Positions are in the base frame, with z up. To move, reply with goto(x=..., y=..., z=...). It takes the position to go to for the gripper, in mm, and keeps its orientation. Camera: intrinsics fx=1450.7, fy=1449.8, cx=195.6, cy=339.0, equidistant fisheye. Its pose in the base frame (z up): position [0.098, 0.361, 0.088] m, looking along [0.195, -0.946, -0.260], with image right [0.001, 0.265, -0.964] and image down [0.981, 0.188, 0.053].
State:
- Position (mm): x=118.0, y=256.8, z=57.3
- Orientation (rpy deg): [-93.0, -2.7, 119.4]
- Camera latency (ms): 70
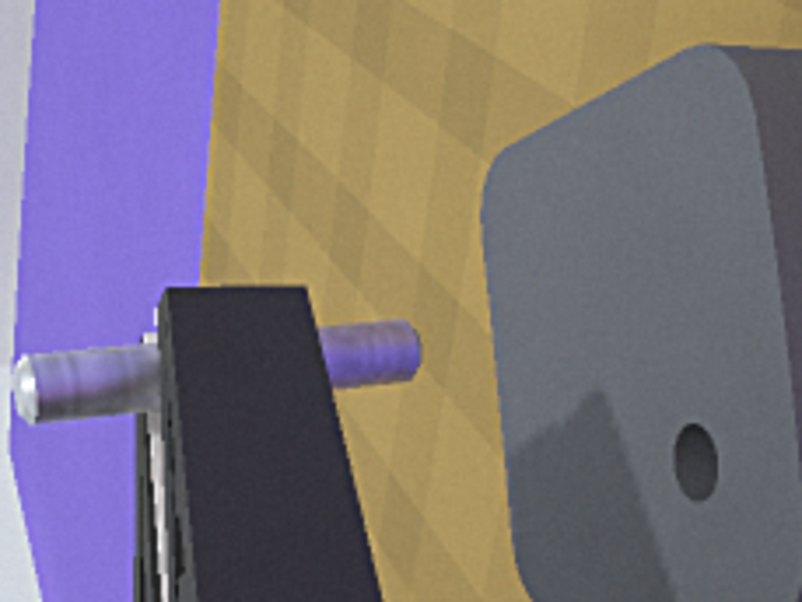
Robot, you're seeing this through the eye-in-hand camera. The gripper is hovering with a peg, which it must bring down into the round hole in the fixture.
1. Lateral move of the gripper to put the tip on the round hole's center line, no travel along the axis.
goto(x=128.3, y=261.8, z=57.3)
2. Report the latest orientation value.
[-93.0, -2.7, 119.4]
